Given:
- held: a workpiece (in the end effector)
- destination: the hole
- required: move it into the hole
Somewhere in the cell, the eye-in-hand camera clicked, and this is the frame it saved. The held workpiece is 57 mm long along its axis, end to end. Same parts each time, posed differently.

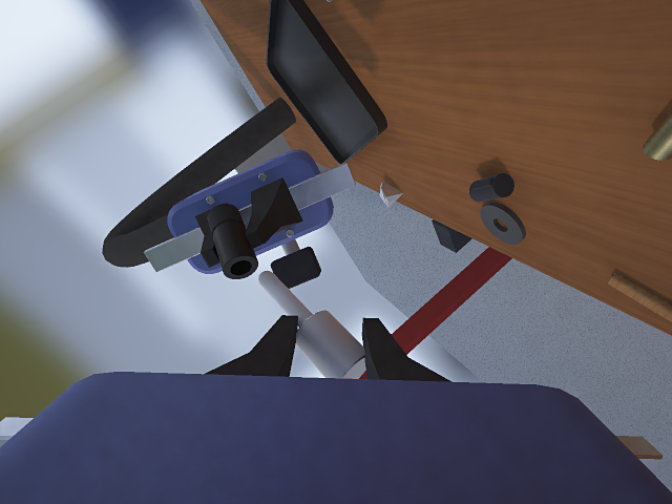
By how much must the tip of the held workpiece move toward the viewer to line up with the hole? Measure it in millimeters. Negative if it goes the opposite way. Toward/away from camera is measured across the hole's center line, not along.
1.1
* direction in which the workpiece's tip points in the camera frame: [-0.66, -0.57, 0.49]

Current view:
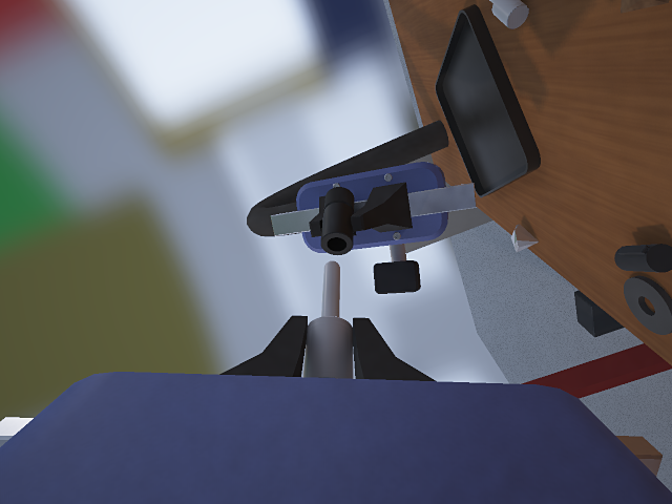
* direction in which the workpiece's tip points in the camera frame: [0.02, -0.72, 0.70]

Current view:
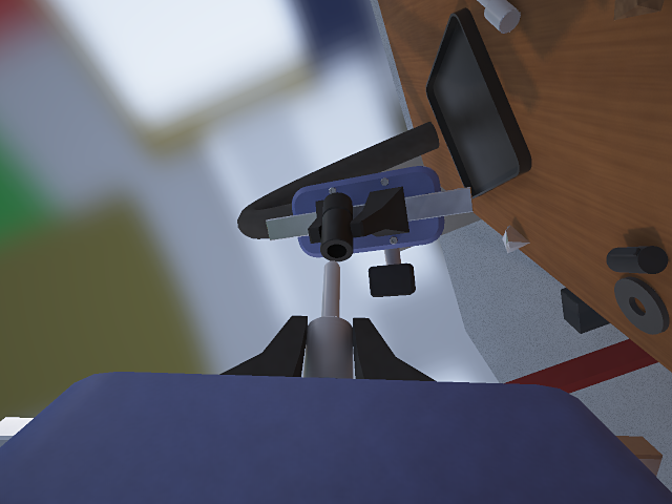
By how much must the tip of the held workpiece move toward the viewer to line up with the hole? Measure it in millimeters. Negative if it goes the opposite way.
-1.0
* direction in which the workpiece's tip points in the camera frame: [0.02, -0.72, 0.70]

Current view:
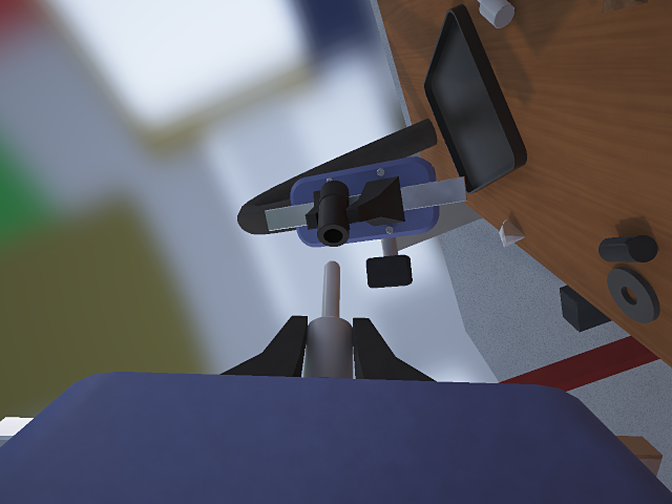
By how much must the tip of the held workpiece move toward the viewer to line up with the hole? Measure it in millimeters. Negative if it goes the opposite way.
0.0
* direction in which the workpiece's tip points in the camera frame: [0.02, -0.72, 0.70]

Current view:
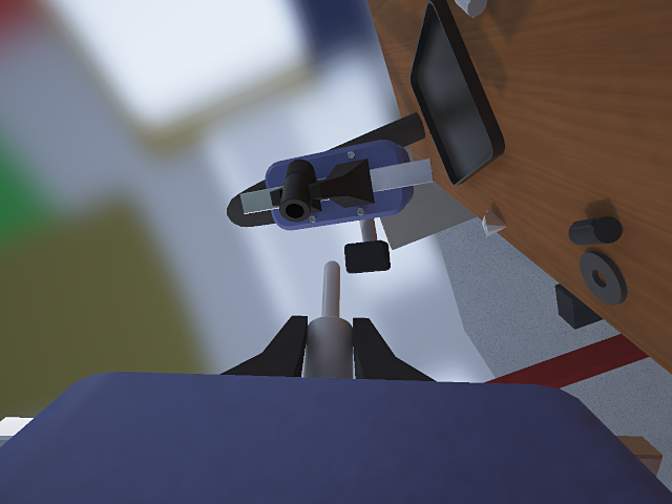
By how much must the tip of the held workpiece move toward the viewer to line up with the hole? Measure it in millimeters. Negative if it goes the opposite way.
2.7
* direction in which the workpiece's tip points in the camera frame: [0.02, -0.72, 0.70]

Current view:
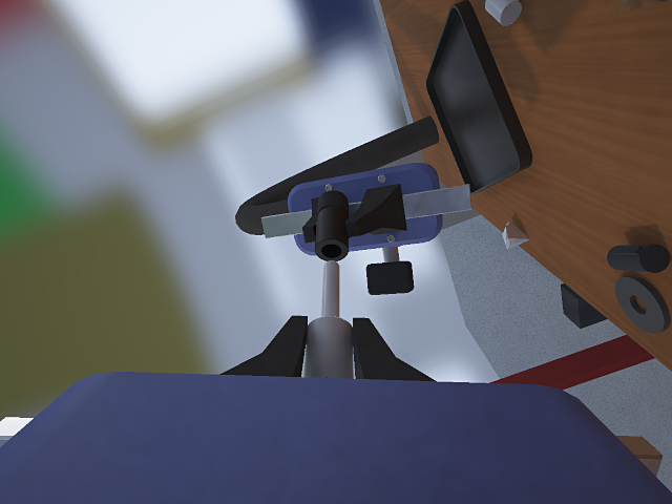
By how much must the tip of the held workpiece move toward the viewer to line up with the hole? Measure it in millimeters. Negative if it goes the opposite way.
1.3
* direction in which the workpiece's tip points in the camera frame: [0.01, -0.72, 0.69]

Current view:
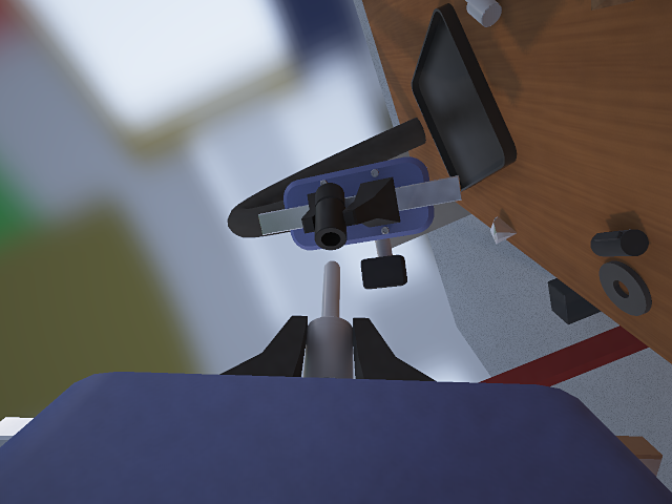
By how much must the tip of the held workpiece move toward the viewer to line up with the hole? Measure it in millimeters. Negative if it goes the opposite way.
0.4
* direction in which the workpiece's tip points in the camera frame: [0.02, -0.72, 0.70]
